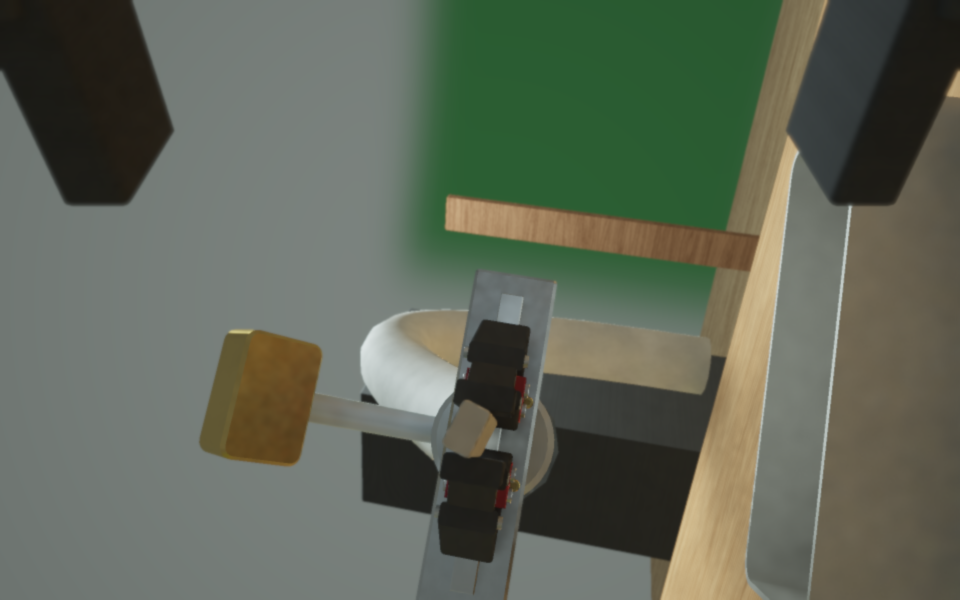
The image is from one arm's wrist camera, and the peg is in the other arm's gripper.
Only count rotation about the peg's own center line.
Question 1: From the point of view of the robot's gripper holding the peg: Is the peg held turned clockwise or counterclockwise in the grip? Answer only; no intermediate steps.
counterclockwise

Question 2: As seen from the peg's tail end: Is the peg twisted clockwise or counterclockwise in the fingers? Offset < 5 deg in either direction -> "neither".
counterclockwise

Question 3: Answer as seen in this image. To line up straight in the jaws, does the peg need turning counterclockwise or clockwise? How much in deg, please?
counterclockwise, 18 deg

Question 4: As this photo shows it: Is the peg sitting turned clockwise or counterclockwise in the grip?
clockwise
